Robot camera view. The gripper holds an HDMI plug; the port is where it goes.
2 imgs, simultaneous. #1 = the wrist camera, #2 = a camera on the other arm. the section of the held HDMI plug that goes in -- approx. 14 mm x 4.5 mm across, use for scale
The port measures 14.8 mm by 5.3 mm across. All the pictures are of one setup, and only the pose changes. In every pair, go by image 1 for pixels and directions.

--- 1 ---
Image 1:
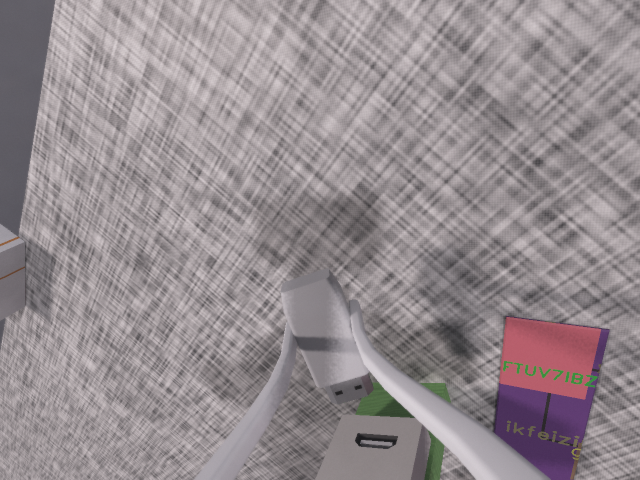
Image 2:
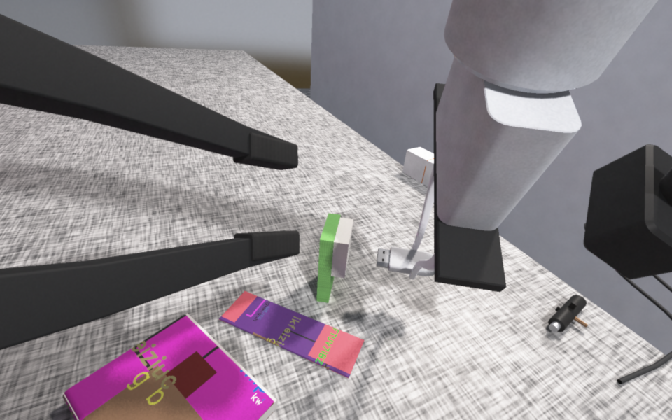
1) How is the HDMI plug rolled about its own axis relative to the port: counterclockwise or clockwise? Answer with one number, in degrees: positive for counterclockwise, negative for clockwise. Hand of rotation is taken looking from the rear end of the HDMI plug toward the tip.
+23
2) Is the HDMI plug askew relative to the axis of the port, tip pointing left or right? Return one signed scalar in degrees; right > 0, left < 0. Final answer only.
0
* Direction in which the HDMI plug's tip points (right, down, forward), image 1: [0.34, 0.89, 0.30]

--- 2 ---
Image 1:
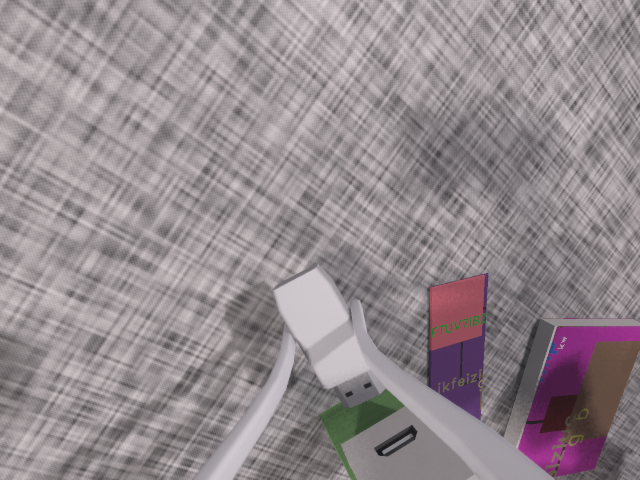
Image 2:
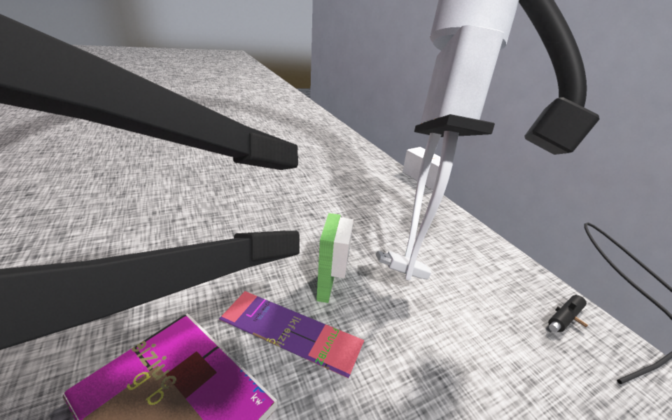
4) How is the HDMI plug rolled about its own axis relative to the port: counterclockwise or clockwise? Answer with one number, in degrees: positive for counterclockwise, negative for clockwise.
-20
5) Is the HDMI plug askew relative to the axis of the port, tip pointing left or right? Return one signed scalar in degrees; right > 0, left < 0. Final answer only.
+9
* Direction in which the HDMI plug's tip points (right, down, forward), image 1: [0.49, 0.87, 0.10]
